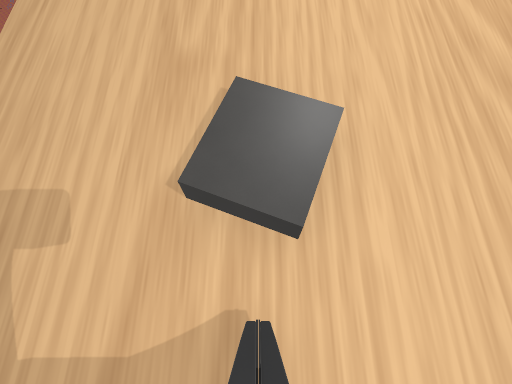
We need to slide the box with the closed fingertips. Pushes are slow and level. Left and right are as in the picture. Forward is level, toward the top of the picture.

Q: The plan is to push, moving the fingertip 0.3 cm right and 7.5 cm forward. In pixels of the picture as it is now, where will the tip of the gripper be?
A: (262, 192)

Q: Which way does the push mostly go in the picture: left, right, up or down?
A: up

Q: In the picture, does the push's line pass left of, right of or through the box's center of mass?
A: Through it

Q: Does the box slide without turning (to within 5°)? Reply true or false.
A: true
